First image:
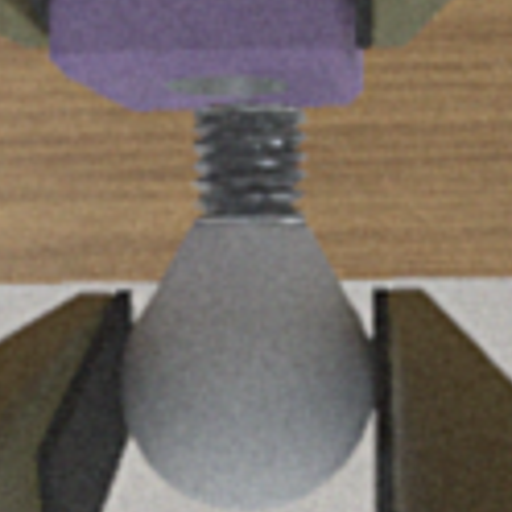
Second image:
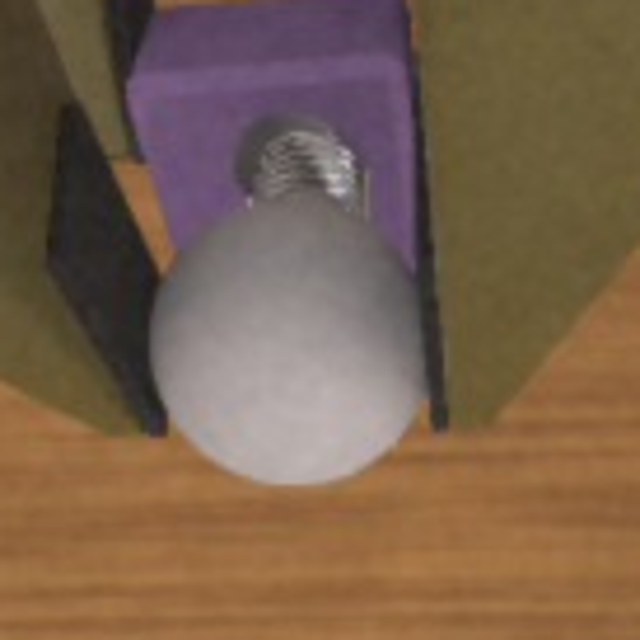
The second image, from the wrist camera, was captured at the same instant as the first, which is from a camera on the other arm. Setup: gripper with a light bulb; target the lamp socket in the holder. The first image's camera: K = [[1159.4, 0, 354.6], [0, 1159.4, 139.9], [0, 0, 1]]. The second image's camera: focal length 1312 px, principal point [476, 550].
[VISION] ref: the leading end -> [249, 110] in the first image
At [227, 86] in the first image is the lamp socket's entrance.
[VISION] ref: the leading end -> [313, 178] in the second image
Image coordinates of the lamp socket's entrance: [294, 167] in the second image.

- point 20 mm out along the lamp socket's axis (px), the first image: [227, 283]
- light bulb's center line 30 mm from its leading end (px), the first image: [249, 409]
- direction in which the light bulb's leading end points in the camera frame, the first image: [-0.01, -0.99, 0.12]
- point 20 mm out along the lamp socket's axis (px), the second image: [277, 283]
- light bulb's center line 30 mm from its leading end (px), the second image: [290, 366]
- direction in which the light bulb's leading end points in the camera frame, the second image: [-0.01, -0.74, 0.67]
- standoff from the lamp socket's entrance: 2 mm
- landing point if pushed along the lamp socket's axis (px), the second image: [315, 165]
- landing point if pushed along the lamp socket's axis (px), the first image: [249, 86]
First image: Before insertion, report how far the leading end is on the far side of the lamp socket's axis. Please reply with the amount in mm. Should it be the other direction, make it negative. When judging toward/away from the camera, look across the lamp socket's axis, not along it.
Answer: 0
